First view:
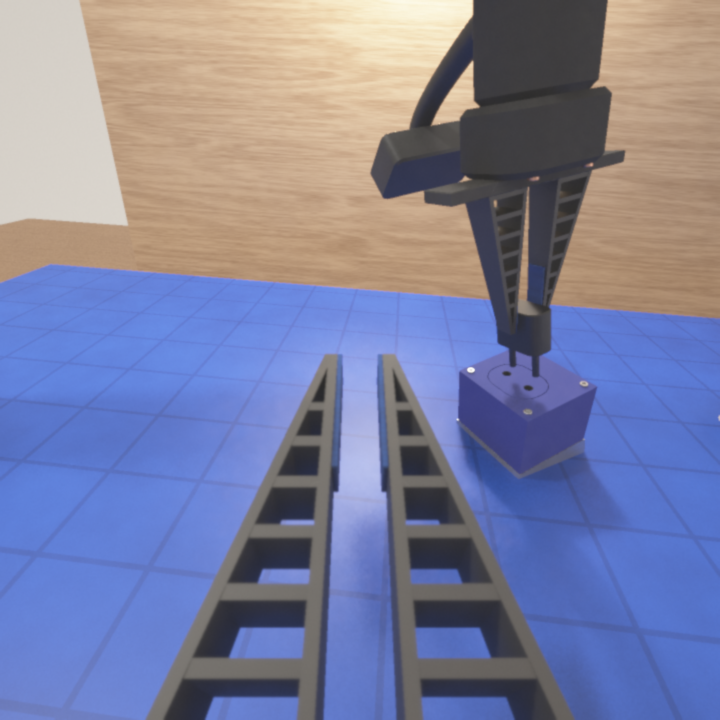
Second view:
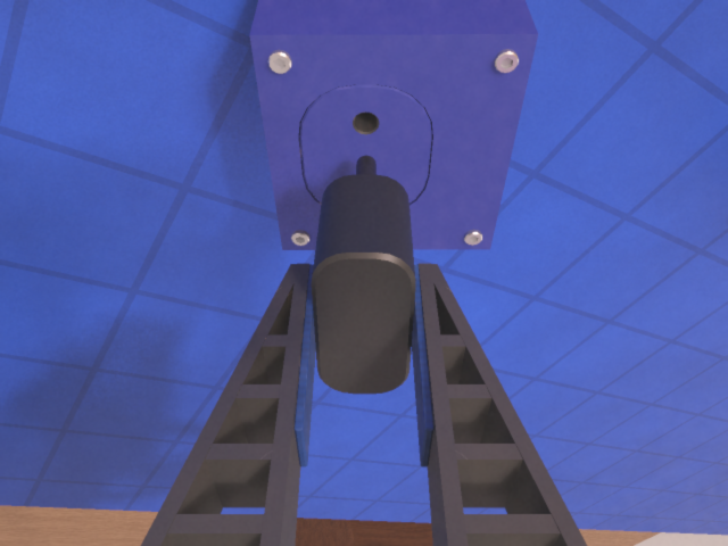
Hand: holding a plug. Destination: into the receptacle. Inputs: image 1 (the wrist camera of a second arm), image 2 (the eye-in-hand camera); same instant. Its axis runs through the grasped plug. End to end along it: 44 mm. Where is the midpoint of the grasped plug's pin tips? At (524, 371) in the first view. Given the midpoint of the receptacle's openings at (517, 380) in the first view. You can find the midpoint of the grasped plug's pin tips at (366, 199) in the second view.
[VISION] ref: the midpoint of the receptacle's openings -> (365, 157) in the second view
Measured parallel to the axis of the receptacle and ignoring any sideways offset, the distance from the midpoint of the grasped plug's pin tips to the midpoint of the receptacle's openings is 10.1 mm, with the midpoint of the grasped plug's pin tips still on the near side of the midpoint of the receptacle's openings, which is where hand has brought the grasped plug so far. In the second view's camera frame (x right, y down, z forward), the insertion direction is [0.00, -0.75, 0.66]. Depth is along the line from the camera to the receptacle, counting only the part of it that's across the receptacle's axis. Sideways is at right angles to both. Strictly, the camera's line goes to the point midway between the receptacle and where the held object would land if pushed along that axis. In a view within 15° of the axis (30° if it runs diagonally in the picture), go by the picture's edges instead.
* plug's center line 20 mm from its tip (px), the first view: (523, 342)
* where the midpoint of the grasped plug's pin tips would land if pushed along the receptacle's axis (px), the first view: (522, 383)
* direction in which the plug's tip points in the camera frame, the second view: [0.01, -0.63, 0.78]
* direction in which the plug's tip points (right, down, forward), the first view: [0.20, 0.89, 0.42]
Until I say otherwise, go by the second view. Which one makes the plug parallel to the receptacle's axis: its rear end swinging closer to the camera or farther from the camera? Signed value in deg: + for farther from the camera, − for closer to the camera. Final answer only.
10
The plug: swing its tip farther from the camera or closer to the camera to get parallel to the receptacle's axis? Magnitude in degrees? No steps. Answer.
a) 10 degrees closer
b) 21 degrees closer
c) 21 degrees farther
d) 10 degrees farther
a
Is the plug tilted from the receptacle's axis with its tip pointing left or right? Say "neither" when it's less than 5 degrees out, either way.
neither
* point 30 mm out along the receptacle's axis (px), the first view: (522, 341)
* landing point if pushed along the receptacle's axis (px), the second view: (366, 171)
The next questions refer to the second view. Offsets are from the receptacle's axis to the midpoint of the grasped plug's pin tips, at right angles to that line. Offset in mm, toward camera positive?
-4 mm
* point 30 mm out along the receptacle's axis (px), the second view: (366, 249)
